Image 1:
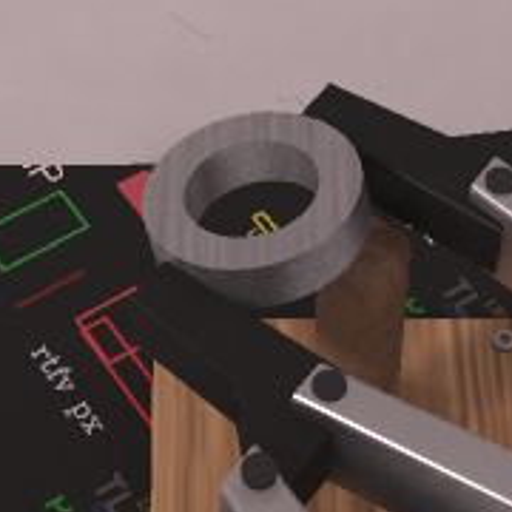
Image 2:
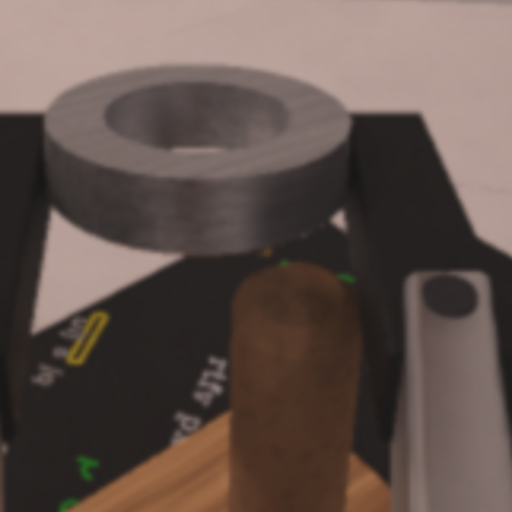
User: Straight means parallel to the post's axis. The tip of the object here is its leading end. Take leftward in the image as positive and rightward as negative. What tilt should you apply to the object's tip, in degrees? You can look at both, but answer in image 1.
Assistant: 11°
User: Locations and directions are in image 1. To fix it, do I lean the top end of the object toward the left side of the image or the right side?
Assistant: Right side
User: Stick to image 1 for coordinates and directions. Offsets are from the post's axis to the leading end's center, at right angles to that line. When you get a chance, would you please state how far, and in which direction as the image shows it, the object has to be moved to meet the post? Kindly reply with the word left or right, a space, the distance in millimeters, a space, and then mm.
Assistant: right 14.4 mm
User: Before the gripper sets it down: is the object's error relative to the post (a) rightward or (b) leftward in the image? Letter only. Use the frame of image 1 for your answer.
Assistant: b
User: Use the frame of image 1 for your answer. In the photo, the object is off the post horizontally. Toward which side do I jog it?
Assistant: The right side
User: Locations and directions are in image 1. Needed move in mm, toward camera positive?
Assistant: -2.3 mm
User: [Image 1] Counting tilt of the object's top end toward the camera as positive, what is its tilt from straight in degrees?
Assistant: -8°
